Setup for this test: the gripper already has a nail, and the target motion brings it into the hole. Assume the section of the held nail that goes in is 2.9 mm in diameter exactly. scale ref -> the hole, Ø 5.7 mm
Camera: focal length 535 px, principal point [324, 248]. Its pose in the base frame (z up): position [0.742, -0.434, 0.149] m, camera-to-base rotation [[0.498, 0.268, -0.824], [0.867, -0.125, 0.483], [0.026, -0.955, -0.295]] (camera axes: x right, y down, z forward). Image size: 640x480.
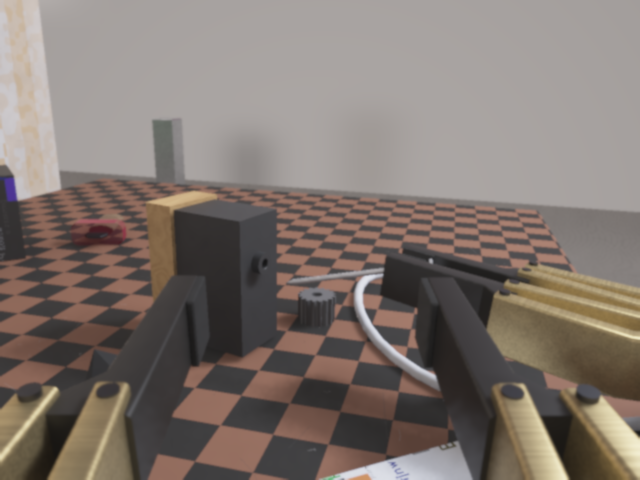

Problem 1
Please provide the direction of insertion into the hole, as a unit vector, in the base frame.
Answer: [-0.85, -0.52, 0.00]

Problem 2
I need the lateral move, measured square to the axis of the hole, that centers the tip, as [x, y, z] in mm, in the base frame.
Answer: [-1.8, 2.9, 6.8]

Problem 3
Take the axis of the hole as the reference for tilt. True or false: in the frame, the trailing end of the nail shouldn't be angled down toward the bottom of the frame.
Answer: False

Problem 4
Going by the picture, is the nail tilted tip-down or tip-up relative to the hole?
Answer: tip-down

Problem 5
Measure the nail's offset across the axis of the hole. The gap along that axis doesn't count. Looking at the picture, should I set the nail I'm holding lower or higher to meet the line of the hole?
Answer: higher

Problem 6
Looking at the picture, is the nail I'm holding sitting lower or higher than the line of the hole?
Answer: lower

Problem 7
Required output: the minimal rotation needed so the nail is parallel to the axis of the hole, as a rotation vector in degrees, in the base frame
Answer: [-7, 11, -15]

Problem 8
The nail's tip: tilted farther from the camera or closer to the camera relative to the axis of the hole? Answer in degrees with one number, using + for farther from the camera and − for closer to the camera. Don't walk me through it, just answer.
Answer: -9

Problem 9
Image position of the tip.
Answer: [285, 282]

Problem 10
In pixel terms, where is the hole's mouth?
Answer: [265, 263]

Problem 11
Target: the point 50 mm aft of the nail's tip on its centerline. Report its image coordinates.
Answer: [378, 271]

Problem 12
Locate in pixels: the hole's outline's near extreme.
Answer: [262, 263]

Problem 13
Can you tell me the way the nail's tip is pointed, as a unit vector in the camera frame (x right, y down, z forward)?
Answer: [-0.95, 0.13, 0.27]

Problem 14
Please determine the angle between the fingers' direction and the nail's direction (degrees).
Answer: 26 deg

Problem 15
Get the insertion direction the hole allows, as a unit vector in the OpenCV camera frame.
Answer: [-0.88, -0.16, 0.45]

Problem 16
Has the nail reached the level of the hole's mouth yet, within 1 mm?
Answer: no

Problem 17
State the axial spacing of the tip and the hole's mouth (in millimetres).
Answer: 15.6 mm

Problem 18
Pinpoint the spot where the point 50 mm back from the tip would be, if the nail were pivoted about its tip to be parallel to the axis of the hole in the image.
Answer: [372, 302]

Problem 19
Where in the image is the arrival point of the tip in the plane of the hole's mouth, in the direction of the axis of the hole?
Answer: [261, 277]
